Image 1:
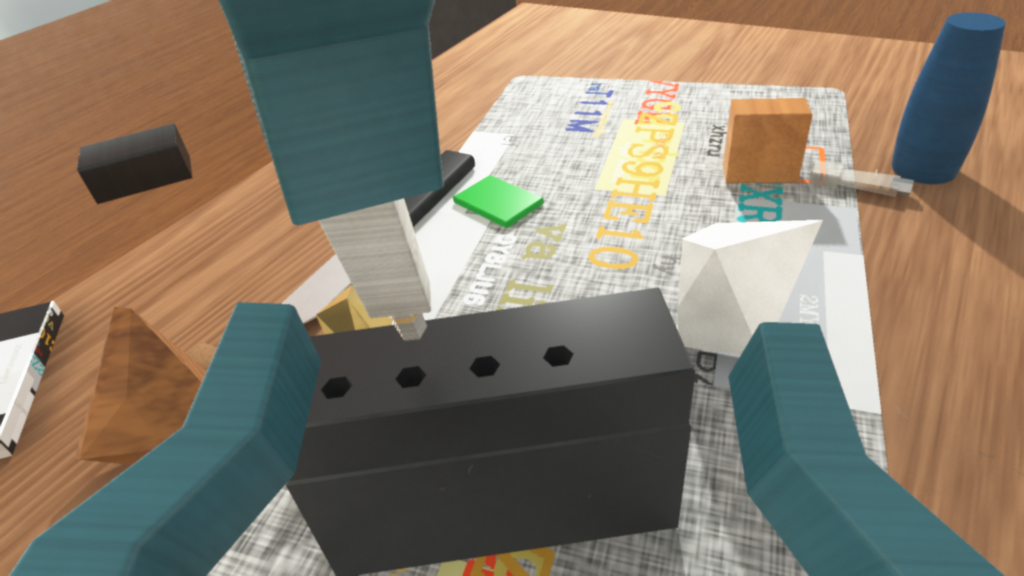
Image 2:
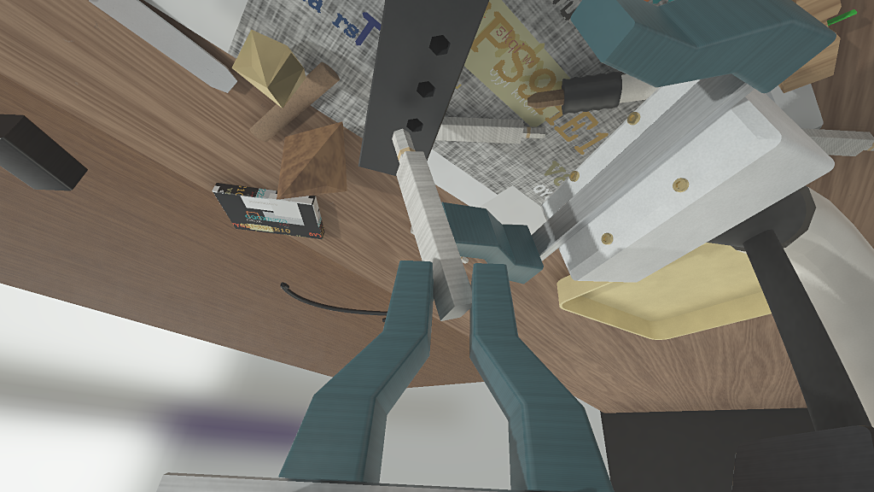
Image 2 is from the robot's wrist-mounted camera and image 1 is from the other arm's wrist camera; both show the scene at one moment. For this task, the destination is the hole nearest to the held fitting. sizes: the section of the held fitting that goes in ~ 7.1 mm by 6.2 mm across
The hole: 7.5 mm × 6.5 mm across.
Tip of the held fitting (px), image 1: [412, 328]
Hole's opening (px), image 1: [410, 376]
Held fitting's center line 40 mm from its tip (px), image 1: [373, 234]
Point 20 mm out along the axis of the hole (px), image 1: [393, 315]
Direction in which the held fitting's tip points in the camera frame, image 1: [0.04, 0.48, 0.88]
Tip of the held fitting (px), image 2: [400, 135]
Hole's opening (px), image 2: [414, 125]
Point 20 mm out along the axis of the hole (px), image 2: [409, 160]
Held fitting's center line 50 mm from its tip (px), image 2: [436, 245]
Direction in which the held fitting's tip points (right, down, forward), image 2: [-0.29, -0.87, 0.41]
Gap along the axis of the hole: 10.5 mm
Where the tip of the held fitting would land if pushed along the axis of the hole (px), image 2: [403, 117]
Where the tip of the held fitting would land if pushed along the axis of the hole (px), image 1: [420, 359]
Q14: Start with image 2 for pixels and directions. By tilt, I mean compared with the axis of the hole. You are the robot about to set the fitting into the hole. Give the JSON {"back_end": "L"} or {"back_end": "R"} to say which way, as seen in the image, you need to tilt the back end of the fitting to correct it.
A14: {"back_end": "L"}
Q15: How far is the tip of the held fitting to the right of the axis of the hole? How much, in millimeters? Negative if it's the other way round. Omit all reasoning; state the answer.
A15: -5.1
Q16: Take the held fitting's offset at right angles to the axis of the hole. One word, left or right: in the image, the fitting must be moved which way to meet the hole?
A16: right
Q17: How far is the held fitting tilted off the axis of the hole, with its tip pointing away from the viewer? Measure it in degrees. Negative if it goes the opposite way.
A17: -2
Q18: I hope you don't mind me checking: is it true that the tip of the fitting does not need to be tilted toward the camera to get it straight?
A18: Yes
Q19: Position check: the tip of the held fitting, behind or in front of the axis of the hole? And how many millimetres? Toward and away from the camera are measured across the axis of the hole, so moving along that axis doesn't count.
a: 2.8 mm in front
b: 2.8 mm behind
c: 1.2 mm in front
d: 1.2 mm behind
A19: a
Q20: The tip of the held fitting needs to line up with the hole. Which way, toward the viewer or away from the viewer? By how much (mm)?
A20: Away, 2.8 mm
